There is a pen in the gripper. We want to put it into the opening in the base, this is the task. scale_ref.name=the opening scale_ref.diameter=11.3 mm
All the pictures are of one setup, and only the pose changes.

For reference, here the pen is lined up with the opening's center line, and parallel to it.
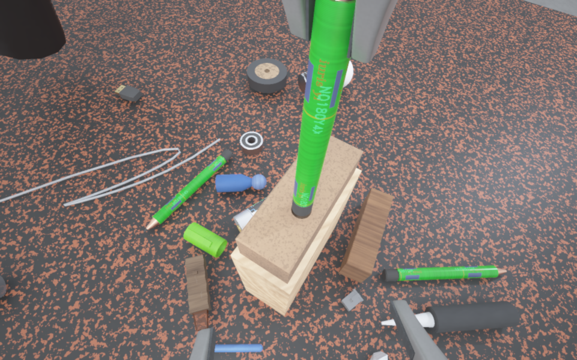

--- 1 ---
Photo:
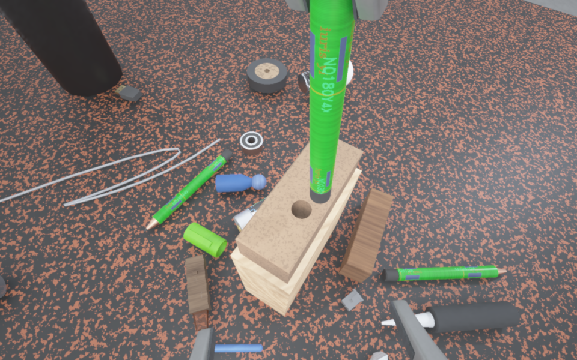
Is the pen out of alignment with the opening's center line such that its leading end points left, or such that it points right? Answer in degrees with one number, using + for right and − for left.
6

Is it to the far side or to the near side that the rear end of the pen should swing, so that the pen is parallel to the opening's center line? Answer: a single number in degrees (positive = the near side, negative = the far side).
-3

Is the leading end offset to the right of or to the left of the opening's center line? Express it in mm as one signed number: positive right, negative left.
7.9

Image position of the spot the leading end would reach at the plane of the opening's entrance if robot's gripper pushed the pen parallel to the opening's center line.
[317, 203]

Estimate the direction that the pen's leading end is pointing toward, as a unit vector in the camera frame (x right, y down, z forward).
[0.06, 0.50, 0.86]

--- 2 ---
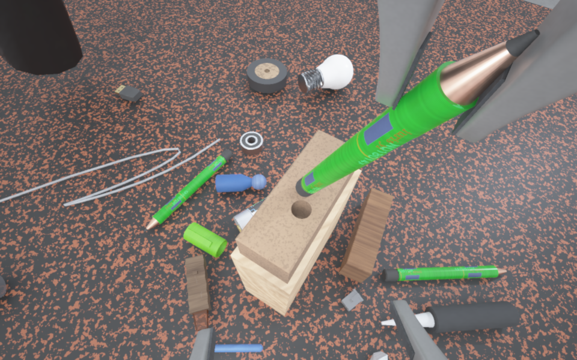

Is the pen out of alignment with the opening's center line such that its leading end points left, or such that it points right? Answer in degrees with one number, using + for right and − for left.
-15

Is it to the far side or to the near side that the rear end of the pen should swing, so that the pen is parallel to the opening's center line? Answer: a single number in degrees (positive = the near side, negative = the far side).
-16

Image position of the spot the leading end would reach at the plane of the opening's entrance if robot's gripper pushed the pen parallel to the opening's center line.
[304, 189]

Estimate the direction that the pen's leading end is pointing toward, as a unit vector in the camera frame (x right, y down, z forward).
[-0.25, 0.22, 0.94]

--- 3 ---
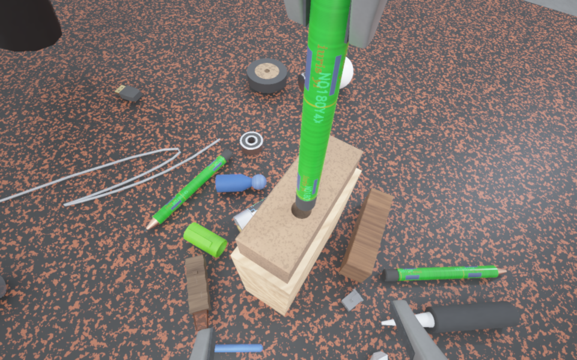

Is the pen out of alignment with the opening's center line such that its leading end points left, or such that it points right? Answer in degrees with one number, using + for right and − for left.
2

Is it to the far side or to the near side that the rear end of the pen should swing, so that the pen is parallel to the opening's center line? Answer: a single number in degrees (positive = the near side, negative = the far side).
1

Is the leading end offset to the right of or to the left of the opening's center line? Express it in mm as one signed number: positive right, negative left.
1.4

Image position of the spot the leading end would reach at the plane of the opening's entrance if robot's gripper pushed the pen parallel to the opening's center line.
[304, 205]

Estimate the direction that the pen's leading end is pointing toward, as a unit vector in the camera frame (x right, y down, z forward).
[-0.02, 0.53, 0.85]

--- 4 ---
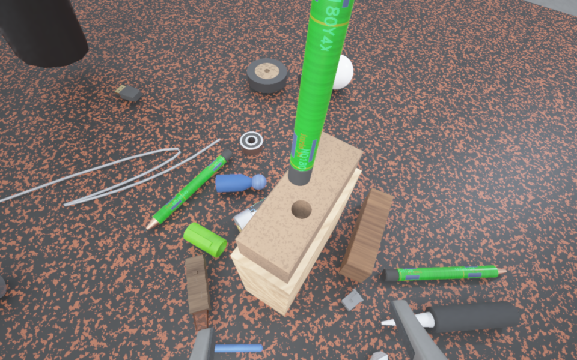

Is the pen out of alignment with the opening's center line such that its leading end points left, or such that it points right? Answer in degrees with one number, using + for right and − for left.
-2

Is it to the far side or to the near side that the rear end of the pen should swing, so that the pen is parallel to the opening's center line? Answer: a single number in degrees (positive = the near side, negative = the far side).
5

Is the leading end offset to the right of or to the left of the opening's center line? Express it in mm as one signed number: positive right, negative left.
-3.8

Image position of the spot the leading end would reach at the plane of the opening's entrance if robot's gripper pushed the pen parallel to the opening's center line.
[295, 201]

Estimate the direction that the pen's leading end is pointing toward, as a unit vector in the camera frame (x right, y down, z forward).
[-0.09, 0.59, 0.80]
